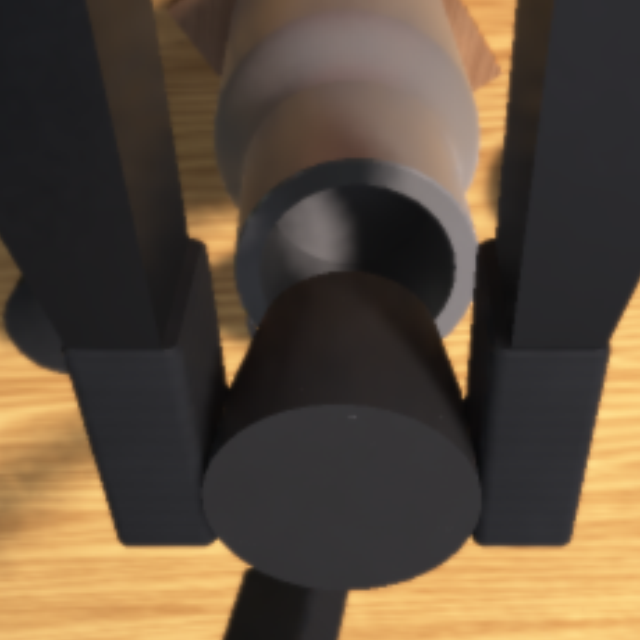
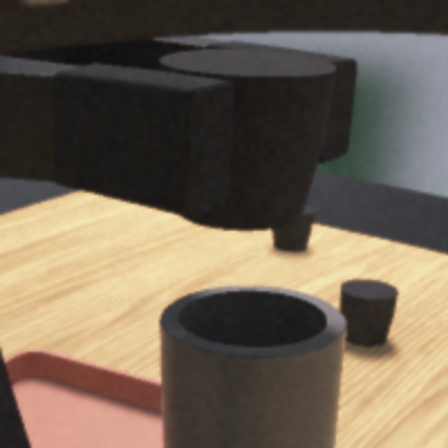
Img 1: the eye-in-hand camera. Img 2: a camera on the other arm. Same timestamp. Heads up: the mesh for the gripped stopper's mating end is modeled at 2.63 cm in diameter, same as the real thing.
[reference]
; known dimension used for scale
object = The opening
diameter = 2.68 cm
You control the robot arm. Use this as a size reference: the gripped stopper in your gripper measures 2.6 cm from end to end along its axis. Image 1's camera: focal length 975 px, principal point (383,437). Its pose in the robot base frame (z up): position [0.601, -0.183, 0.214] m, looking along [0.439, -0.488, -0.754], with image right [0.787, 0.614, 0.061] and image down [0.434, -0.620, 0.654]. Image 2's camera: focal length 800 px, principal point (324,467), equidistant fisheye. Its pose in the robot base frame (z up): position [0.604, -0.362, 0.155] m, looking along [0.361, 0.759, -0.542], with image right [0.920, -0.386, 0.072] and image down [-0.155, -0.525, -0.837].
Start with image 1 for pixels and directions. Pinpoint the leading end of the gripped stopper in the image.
(348,346)
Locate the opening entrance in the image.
(357,275)
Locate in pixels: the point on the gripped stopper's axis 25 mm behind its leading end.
(342,502)
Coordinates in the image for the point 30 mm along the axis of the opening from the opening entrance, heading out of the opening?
(368,415)
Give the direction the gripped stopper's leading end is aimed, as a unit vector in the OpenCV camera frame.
[0.00, -0.70, 0.72]
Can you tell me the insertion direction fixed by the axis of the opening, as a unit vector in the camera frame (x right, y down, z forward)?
[-0.06, -0.65, 0.75]
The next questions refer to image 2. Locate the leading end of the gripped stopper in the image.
(239,208)
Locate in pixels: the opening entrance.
(253,316)
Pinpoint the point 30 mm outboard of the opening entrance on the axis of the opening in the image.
(260,151)
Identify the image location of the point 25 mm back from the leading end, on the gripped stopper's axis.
(248,64)
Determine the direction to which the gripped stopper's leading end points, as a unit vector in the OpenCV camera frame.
[-0.09, 0.79, 0.61]
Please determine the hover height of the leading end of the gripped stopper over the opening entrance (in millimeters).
19.9 mm
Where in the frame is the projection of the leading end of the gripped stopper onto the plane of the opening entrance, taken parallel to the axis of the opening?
(236,316)
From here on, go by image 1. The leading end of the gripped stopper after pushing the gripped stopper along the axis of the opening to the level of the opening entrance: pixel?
(343,260)
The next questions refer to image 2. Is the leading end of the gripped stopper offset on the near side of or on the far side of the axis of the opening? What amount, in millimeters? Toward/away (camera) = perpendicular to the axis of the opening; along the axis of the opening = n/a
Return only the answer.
Near side, 0.2 mm
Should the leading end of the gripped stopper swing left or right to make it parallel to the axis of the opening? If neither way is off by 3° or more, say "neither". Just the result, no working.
neither
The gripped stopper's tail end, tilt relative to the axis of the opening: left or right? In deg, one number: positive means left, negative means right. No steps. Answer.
-1
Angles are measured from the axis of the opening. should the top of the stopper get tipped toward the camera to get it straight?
no
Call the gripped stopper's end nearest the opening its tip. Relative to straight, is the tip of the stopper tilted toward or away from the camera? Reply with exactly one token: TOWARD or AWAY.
AWAY
